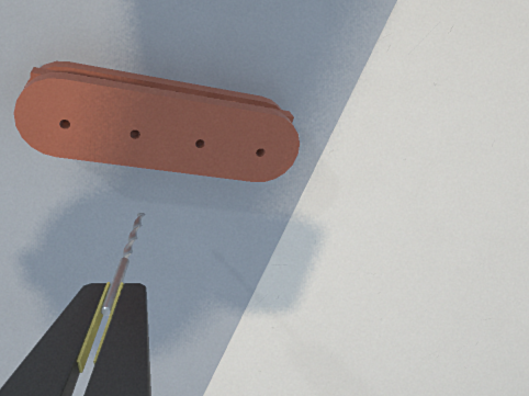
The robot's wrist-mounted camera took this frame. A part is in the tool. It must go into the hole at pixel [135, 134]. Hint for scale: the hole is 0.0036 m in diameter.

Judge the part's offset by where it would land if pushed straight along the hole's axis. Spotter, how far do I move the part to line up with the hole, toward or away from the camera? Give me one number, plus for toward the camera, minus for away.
+31.7 mm

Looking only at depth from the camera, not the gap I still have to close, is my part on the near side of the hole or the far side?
It's on the far side.

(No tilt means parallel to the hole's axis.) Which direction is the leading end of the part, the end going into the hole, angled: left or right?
right

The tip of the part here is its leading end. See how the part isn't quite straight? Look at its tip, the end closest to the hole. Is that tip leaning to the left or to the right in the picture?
Right

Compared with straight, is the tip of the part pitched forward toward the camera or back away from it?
The tip is pitched back away from the camera.

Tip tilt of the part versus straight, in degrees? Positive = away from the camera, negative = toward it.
+2°

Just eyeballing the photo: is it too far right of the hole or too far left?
It's too far right.
